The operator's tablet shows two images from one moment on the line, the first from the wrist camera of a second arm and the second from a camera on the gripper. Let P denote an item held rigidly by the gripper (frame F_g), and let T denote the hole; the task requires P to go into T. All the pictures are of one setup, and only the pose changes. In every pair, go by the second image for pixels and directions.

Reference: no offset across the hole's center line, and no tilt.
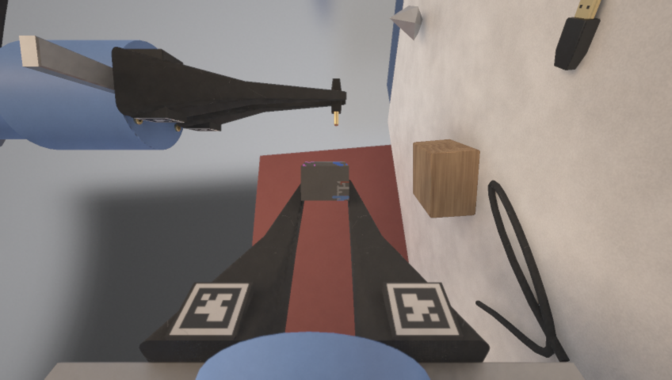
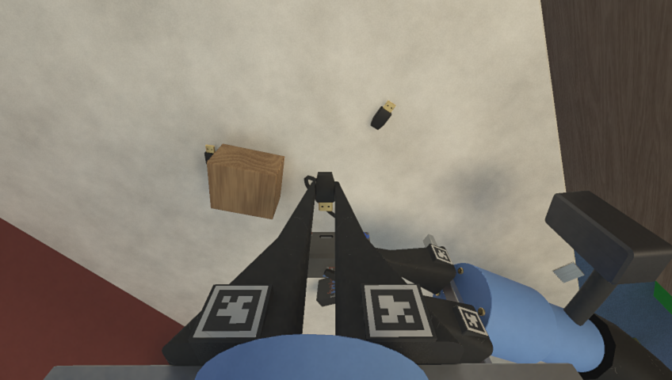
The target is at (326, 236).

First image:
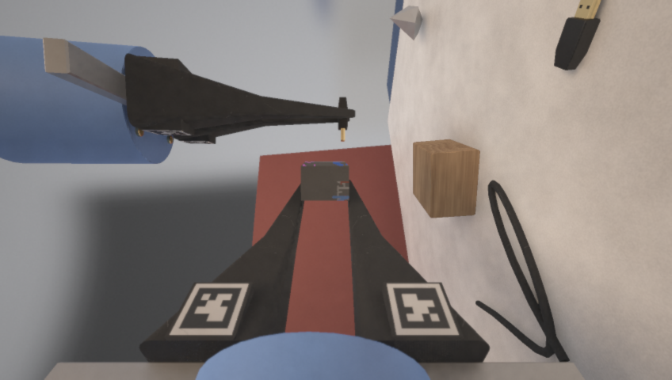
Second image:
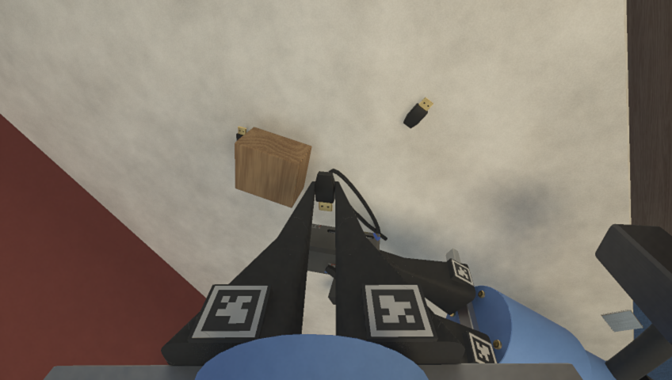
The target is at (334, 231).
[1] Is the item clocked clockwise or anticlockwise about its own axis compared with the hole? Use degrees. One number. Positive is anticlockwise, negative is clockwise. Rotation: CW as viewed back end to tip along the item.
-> -1
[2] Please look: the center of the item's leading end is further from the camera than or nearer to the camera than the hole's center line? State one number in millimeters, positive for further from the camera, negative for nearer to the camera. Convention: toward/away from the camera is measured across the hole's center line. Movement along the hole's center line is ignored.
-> 5
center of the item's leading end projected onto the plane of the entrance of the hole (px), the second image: (325, 225)
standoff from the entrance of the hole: 12 mm

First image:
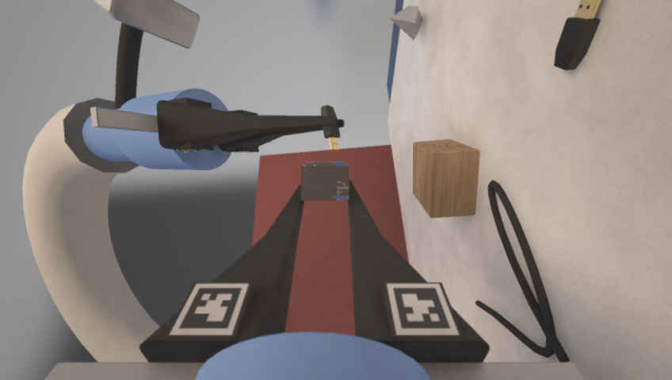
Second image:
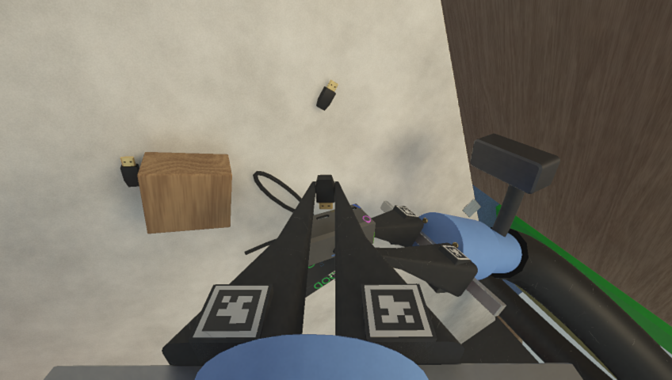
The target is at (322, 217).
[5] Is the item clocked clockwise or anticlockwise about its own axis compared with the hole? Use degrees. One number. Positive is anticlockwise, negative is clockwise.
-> -25
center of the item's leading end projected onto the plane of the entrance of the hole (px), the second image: (326, 216)
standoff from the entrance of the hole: 7 mm

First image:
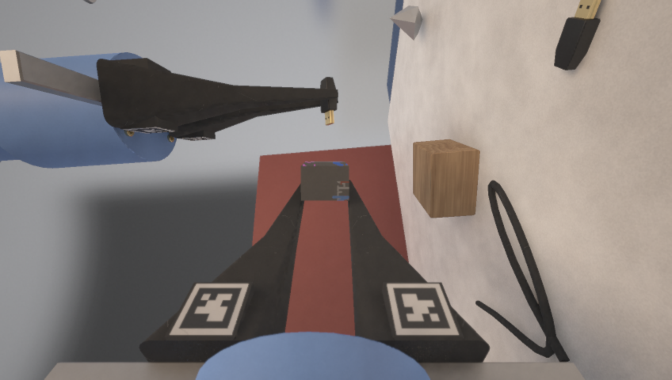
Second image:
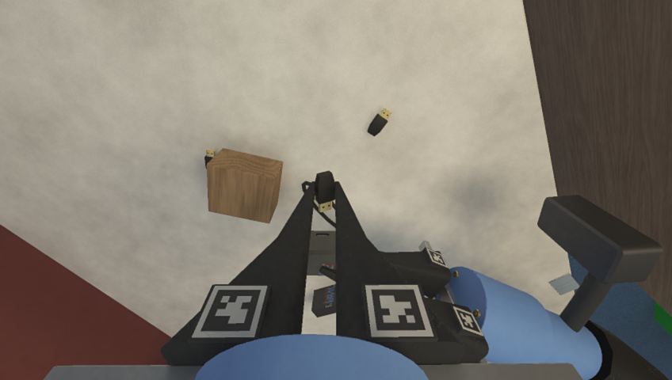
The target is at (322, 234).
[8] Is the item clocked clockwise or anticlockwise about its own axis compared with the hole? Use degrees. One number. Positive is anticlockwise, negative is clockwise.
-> 27
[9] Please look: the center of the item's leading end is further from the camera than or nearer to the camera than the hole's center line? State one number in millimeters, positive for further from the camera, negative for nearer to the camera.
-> -4
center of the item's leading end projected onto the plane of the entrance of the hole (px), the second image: (325, 238)
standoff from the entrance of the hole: 21 mm

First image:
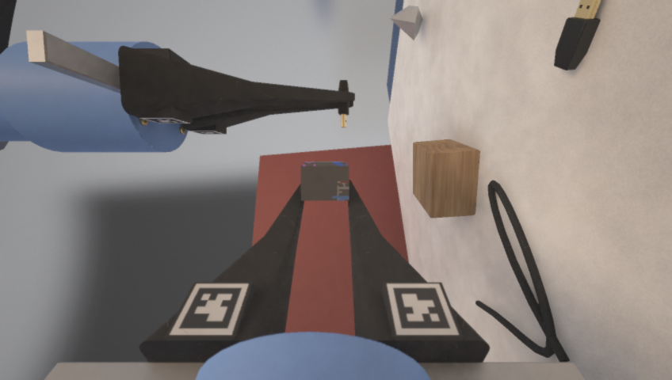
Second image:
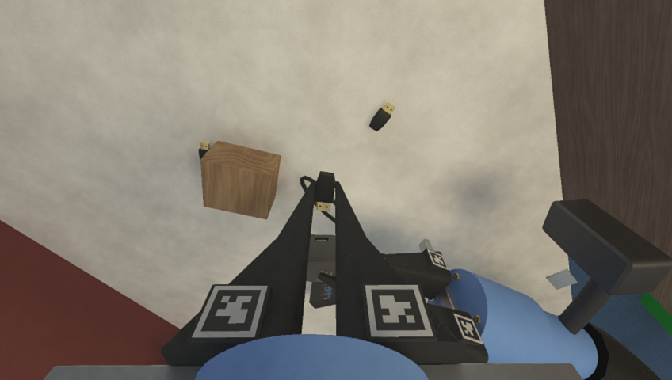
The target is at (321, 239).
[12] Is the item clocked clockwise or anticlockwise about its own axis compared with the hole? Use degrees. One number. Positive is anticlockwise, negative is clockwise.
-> -5
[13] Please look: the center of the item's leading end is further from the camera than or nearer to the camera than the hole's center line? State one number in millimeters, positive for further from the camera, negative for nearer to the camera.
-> 4
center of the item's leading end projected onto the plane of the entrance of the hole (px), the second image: (322, 234)
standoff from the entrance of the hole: 19 mm
